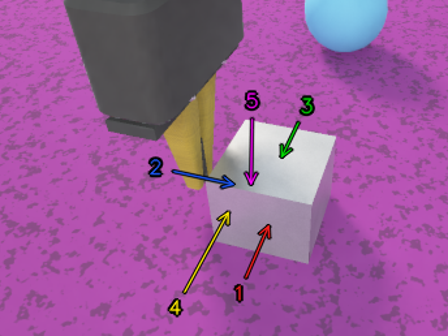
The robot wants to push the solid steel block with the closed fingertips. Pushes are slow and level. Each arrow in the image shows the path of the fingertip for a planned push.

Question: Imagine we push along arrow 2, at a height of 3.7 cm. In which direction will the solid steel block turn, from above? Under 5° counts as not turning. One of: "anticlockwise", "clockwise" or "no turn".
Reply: anticlockwise
